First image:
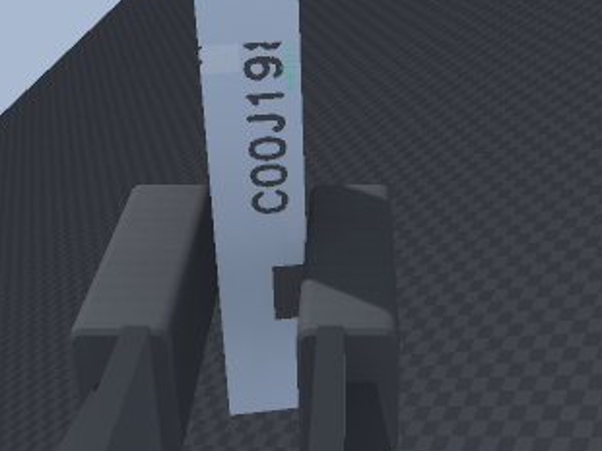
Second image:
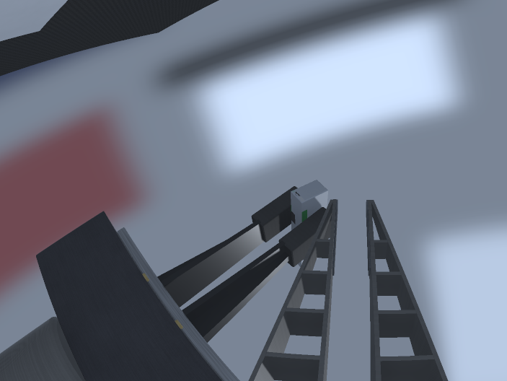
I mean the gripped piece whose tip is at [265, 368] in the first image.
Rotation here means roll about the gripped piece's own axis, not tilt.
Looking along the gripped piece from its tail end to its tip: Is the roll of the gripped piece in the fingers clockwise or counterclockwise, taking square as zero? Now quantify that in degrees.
Counterclockwise, 9°
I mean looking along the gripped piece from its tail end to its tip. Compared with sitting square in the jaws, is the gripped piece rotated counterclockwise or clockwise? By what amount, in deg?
Counterclockwise, 9°
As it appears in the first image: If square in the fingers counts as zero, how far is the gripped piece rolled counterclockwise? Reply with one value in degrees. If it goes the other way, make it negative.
9
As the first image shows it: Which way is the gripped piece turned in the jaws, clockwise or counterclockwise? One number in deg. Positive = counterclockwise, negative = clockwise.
9
